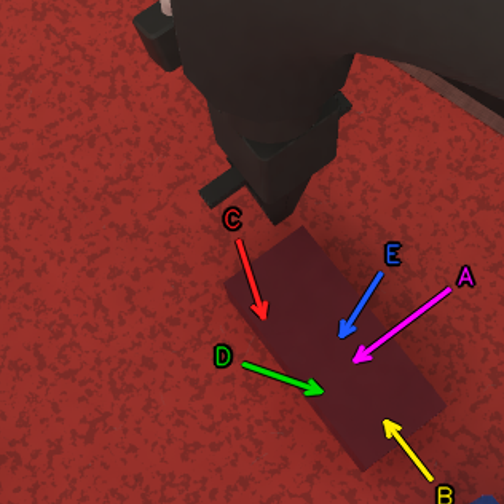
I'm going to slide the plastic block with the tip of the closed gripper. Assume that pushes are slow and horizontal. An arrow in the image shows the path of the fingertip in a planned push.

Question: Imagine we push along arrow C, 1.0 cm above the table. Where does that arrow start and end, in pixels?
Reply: From (238, 241) to (263, 317)

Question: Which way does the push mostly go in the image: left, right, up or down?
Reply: down

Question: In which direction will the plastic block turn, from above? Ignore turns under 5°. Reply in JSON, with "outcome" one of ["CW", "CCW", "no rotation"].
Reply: {"outcome": "CCW"}
